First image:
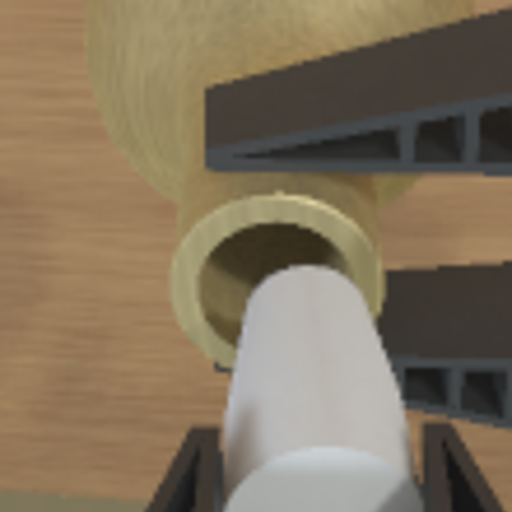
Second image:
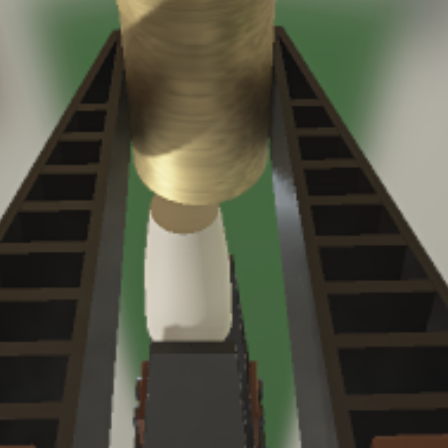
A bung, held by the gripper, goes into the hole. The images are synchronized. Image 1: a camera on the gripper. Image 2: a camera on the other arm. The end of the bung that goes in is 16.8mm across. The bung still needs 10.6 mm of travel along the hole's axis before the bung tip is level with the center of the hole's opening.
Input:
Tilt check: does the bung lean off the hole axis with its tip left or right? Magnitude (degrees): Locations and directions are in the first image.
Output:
2° left
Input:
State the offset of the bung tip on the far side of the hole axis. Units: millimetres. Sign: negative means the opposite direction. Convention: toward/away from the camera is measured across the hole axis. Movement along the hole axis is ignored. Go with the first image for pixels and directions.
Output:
-3
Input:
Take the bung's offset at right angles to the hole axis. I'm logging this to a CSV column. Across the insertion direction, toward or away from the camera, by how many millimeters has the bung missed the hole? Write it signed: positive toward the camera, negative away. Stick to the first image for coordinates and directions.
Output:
3
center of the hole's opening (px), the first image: (276, 292)
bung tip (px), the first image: (306, 319)
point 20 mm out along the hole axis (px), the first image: (274, 395)
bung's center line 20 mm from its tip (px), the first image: (316, 432)
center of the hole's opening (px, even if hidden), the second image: (200, 153)
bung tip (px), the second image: (184, 206)
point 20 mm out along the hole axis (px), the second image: (202, 224)
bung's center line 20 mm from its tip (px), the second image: (187, 274)
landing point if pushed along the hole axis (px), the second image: (183, 167)
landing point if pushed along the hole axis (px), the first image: (305, 267)
